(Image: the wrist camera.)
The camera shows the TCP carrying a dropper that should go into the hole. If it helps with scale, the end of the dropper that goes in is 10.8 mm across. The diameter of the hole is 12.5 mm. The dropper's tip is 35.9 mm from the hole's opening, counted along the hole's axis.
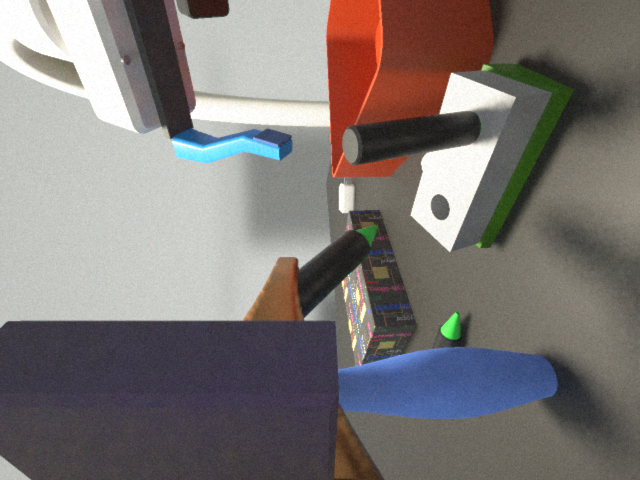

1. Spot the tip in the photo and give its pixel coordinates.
(375, 227)
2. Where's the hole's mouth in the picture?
(439, 207)
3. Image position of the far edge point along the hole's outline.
(431, 209)
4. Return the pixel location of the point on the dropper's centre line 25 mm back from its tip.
(343, 256)
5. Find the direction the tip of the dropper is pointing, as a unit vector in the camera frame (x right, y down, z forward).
[0.60, -0.45, 0.66]
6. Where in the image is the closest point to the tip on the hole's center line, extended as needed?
(373, 224)
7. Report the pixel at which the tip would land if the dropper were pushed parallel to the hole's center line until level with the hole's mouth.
(442, 210)
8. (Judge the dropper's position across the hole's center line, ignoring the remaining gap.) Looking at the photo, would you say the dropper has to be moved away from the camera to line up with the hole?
Yes
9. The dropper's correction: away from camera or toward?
Away from the camera.
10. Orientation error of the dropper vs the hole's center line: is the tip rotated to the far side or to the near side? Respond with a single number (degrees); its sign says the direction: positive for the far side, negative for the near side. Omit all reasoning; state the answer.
24
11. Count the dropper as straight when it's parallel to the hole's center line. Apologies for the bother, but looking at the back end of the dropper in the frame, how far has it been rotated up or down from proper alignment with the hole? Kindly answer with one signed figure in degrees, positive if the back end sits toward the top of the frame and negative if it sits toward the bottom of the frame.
-17°
